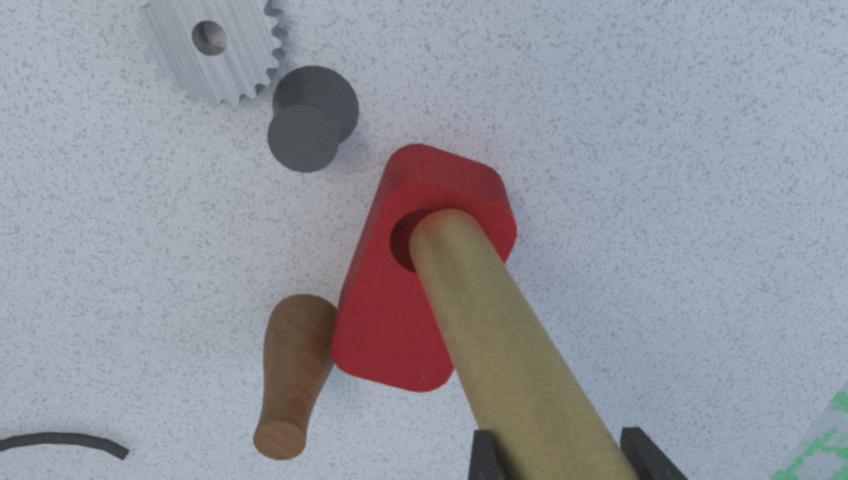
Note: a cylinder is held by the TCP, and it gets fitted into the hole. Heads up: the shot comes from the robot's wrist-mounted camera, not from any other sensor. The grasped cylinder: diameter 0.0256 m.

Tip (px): (446, 243)
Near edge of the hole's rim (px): (424, 208)
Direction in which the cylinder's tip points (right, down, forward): [-0.20, -0.46, 0.87]
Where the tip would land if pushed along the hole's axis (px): (445, 238)
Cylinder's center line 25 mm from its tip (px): (465, 280)
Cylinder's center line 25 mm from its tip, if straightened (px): (450, 282)
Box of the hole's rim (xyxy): [389, 208, 464, 274]
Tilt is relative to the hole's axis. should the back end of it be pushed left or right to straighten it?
left
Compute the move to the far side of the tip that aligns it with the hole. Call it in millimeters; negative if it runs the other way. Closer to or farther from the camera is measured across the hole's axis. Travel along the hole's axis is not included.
1.1
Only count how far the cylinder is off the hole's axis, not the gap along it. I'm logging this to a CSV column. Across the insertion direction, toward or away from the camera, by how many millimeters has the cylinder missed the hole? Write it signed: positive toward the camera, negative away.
1.1
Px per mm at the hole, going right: 2.9
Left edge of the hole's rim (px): (389, 245)
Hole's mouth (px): (426, 242)
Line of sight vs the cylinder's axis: 31°
